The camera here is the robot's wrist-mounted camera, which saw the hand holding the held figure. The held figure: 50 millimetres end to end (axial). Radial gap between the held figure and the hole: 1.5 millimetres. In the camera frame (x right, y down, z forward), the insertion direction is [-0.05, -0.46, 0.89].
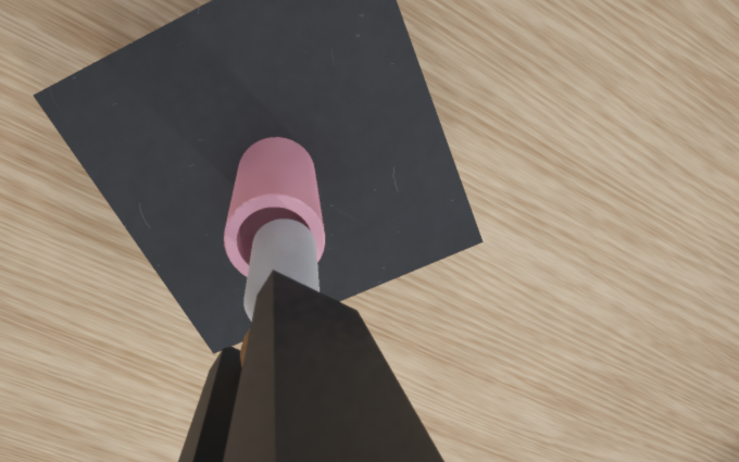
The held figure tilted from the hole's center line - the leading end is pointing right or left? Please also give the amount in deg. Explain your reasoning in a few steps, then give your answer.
Leading end at (284, 247)
10 mm back along its center line: (283, 266)
If it were straight, that would be at (284, 266)
The difference has a component of 0.9 px left
At about 4.23 px/mm, that's 0.9 / 4.23 = 0.2 mm
Its back end leans asin(0.2 / 10) = 1° that way, so its leading end points right
Final answer: Right, 1°
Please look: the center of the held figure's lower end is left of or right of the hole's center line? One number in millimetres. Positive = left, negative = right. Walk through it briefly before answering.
Leading end at (284, 247), hole at (274, 241)
Gap along the axis ≈ 0.3 mm
Pushed straight in, it lands at (284, 246)
Its miss has a component of 9.7 px right
Scale that way ≈ 3.96 px/mm
Offset = 9.7 / 3.96 = 2.4 mm
Final answer: -2.4
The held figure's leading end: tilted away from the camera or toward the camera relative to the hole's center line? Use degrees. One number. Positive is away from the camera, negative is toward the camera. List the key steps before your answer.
If it were straight, the held figure would be seen about 27° from end-on
It's seen about 27° from end-on
Its back end leans 27 - 27 = 0°
Final answer: 0
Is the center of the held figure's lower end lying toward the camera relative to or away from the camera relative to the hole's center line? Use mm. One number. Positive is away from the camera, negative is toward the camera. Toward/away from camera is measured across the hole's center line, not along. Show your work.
Leading end at (284, 247), hole at (274, 241)
Gap along the axis ≈ 0.3 mm
Pushed straight in, it lands at (284, 246)
Its miss has a component of 4.7 px away from the camera
Scale that way ≈ 3.53 px/mm
Offset = 4.7 / 3.53 = 1.3 mm
Final answer: 1.3
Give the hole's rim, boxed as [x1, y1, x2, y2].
[236, 206, 312, 274]
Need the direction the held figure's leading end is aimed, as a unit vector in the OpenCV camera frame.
[-0.02, -0.45, 0.89]
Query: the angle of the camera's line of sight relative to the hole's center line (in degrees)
27°
